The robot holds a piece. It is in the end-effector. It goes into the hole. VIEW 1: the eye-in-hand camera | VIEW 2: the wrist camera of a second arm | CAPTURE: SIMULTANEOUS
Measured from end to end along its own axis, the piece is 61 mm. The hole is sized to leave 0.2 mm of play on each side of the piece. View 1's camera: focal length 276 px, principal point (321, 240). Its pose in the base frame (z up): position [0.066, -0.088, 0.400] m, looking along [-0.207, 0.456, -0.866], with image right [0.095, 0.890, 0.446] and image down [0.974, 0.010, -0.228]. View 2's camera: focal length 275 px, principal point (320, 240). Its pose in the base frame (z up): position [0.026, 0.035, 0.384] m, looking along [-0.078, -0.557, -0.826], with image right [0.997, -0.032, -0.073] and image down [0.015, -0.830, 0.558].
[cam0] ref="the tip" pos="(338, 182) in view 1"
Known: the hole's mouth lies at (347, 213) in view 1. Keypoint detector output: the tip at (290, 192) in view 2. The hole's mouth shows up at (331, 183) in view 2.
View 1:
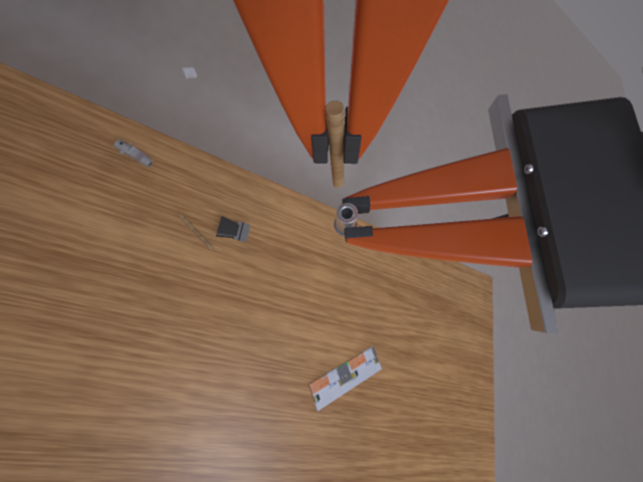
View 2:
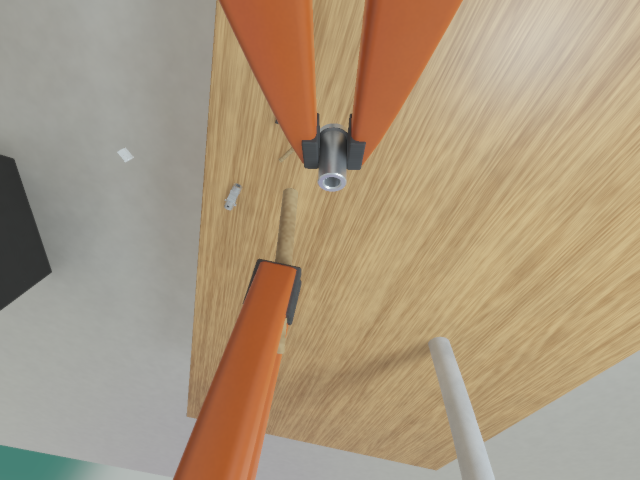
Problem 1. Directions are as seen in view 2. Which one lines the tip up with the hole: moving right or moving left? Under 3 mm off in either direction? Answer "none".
right

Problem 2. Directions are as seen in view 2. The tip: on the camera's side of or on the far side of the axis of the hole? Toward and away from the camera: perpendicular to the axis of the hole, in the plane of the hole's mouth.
far side

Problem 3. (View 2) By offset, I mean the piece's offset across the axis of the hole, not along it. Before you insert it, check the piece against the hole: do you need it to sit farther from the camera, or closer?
Closer

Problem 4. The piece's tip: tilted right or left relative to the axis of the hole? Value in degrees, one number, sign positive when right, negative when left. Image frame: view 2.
-1
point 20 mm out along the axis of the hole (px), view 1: (348, 200)
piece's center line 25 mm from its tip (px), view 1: (337, 160)
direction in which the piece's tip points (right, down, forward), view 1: [0.08, 0.19, 0.98]
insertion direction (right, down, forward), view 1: [0.05, 0.20, 0.98]
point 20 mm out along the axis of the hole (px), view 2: (330, 226)
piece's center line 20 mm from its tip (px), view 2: (286, 235)
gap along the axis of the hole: 2.1 mm
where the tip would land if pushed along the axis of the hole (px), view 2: (291, 187)
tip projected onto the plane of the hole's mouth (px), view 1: (338, 184)

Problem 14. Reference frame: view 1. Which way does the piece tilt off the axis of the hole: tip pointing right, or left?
right

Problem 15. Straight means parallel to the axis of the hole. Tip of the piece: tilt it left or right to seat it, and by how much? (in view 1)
Left by 2°
